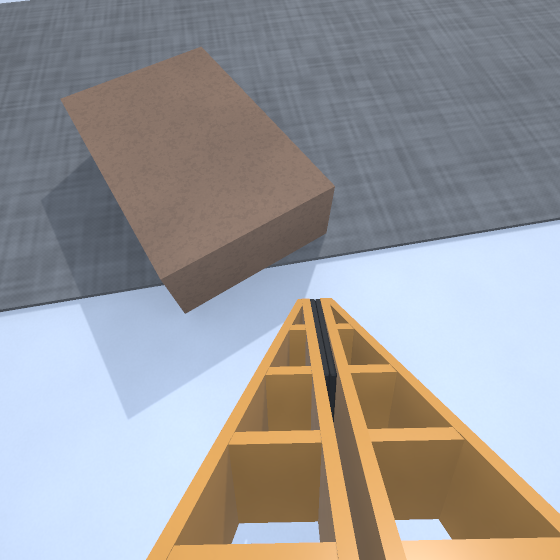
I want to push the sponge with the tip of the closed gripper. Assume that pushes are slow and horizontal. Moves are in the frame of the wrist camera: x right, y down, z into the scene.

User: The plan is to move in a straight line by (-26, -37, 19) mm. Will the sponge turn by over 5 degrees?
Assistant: No

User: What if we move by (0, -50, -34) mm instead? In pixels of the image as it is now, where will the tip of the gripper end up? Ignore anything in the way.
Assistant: (330, 107)

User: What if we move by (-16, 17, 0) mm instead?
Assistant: (262, 377)
